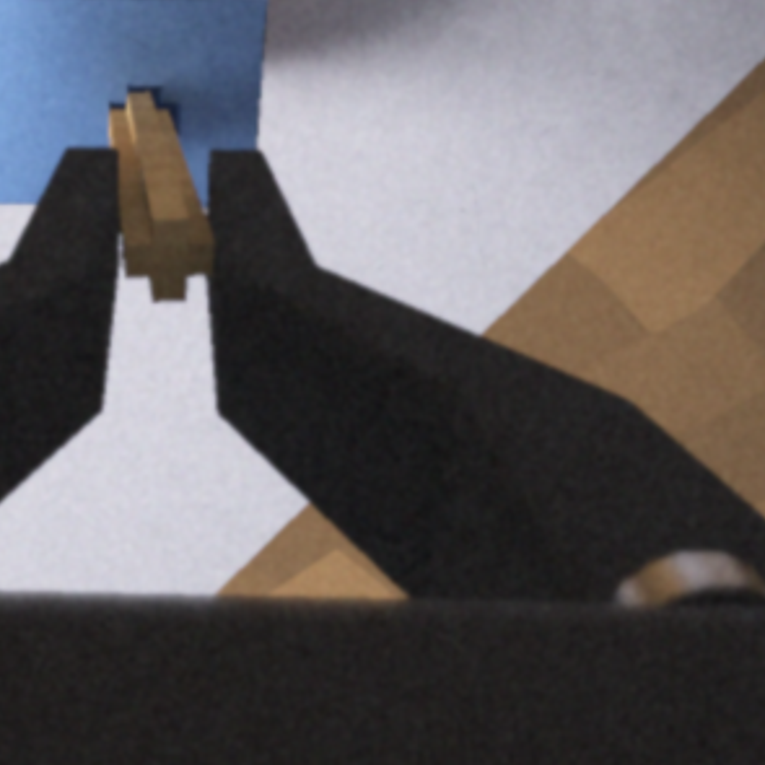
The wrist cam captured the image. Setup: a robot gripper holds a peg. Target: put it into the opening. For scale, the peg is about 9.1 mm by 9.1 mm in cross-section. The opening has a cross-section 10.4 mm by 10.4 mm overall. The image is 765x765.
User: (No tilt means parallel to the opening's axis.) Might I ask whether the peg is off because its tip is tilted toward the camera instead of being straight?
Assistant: No
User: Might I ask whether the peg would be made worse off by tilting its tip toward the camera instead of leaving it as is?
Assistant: No
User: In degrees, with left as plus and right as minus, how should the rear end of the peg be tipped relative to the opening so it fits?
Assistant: +3.3°
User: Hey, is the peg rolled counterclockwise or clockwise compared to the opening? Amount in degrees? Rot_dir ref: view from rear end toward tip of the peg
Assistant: 0.9° counterclockwise
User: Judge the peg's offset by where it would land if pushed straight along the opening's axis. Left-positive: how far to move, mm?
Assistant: -1.1 mm
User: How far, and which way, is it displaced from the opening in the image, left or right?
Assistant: 1.1 mm left
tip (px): (138, 121)
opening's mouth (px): (145, 119)
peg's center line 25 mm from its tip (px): (150, 173)
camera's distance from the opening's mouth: 13.7 cm
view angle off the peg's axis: 16.0°
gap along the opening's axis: 0.5 mm
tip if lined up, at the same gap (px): (145, 120)
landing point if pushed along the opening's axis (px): (138, 120)
